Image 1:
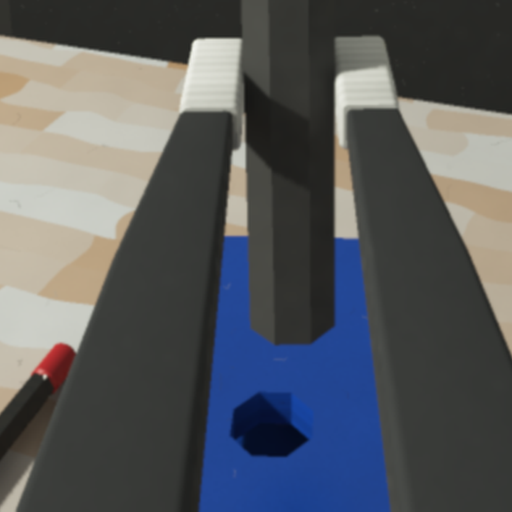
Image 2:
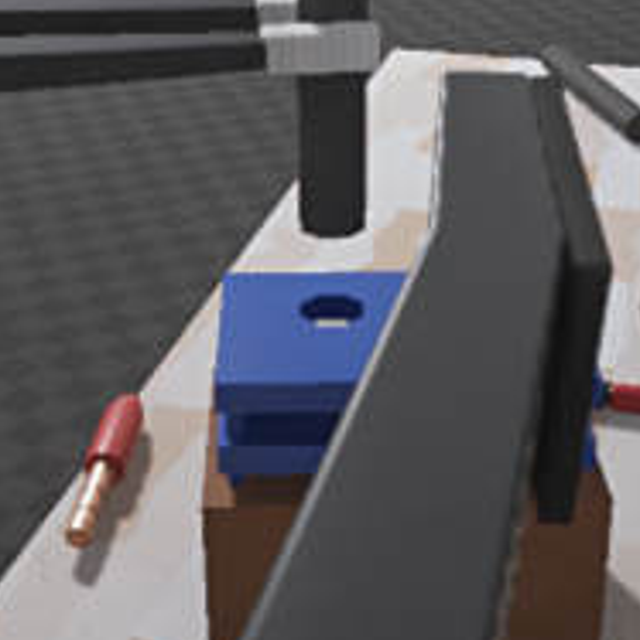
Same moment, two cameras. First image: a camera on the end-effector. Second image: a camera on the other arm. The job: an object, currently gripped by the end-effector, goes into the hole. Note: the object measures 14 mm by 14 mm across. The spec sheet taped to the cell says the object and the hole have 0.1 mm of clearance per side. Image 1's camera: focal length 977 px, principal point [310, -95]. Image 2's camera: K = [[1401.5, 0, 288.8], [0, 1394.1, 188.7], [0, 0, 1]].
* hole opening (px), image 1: [272, 423]
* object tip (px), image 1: [292, 315]
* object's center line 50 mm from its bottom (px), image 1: [288, 40]
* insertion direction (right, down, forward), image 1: [0.01, 0.96, 0.28]
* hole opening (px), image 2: [331, 309]
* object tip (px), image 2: [332, 225]
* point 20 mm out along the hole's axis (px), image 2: [331, 227]
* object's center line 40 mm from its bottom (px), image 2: [331, 44]
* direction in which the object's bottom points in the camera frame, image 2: [0.02, 0.91, 0.40]
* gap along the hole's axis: 22 mm
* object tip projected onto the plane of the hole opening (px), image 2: [332, 317]
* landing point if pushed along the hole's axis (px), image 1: [293, 423]
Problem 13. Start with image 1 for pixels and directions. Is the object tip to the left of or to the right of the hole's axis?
right
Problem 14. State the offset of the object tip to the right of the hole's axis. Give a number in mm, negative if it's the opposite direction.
4
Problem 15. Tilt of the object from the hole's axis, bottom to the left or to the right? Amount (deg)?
0 deg
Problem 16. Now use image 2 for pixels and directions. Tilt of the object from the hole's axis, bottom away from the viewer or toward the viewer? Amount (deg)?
0 deg
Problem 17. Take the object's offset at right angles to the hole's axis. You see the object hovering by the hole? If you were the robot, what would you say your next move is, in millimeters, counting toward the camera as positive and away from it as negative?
-4 mm
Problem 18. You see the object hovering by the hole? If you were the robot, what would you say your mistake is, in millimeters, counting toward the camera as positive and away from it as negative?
+4 mm
